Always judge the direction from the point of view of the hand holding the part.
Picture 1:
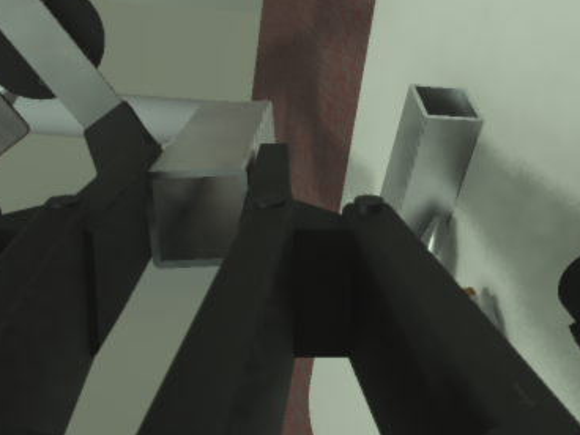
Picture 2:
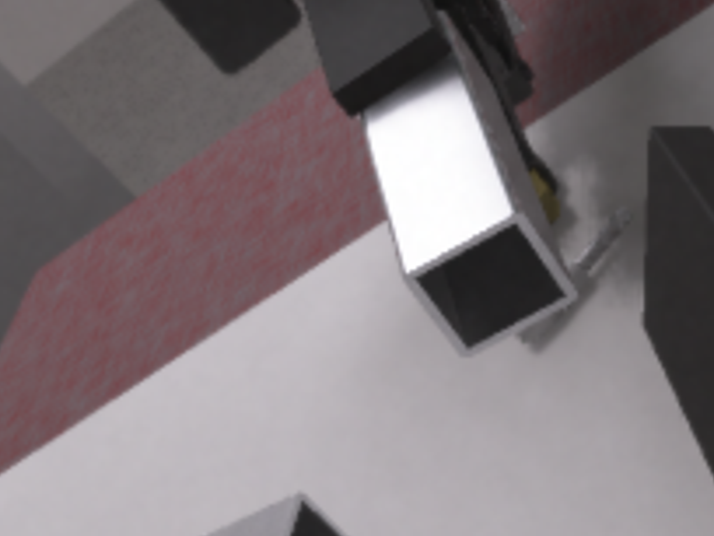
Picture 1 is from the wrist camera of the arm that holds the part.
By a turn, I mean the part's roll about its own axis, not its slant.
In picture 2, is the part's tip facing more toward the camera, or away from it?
toward
